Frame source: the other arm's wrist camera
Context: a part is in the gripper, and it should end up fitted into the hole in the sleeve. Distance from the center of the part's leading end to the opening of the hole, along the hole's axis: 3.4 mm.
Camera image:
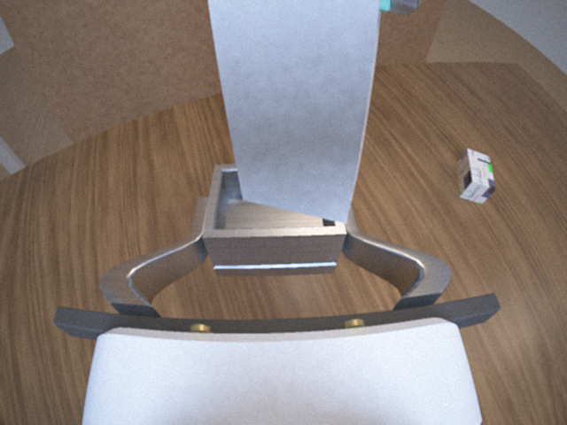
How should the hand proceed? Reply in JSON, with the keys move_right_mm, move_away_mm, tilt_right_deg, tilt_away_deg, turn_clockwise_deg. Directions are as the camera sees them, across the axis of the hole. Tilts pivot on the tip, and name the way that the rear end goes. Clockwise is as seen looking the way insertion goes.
{"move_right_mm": -8.6, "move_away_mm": 0.1, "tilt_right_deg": 3, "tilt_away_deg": 0, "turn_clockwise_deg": -21}
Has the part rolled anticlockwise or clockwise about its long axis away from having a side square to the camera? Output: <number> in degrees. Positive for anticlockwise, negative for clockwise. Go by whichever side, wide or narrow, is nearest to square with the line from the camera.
-15
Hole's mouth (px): (273, 195)
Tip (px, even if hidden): (302, 188)
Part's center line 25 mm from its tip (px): (303, 111)
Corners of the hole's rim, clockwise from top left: (222, 170), (322, 167), (333, 225), (214, 228)
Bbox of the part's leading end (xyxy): [247, 160, 354, 222]
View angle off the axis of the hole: 44°
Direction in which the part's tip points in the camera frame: [0.04, 0.64, 0.77]
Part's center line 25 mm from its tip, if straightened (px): (308, 111)
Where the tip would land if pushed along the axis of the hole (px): (302, 196)
